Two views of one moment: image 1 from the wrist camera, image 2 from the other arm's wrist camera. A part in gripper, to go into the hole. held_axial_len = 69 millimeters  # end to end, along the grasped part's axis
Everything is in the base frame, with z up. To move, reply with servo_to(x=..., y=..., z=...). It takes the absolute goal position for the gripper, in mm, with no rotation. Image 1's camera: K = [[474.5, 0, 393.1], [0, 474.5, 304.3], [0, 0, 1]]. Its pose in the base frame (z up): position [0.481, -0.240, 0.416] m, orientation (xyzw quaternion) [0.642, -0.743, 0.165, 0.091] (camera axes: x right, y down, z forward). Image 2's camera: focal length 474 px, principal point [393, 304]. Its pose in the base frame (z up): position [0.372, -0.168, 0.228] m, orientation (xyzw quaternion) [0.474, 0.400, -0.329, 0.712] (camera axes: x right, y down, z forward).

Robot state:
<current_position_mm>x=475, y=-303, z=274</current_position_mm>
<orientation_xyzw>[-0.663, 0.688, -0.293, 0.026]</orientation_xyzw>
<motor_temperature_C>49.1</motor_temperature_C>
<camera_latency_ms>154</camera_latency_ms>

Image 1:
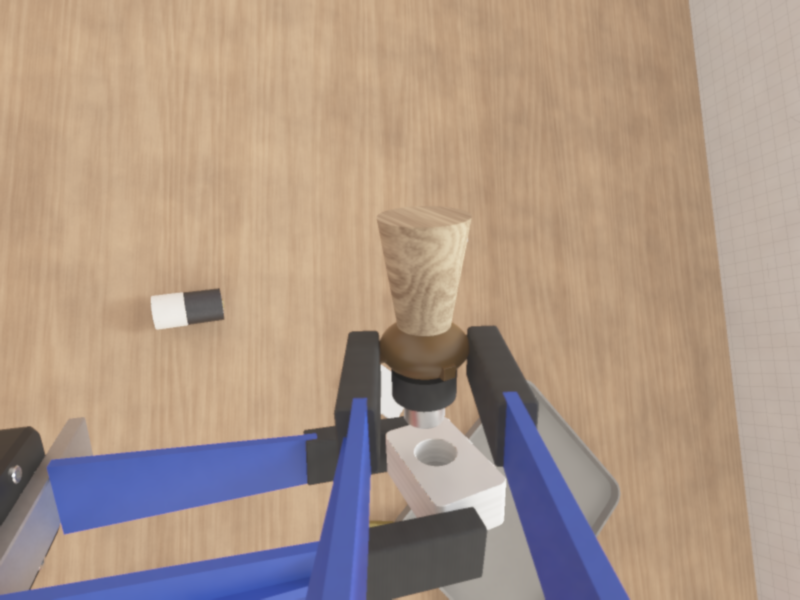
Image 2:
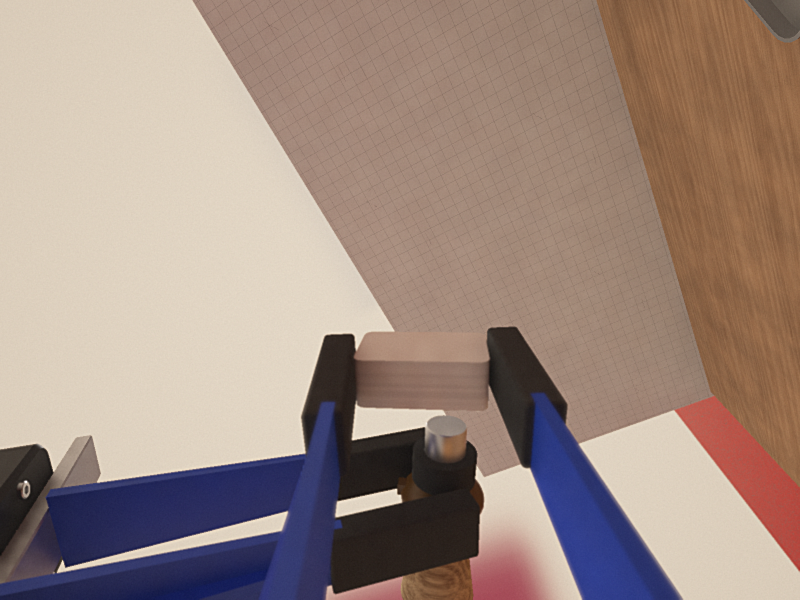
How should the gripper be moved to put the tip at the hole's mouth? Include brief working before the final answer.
Now at x=475, y=-303, z=274
Move by x=-12, y=-2, z=0
x: 475 - 12 = 463
y: -303 - 2 = -305
z: 274 + 0 = 274
So: servo_to(x=463, y=-305, z=274)
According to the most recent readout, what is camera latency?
154 ms
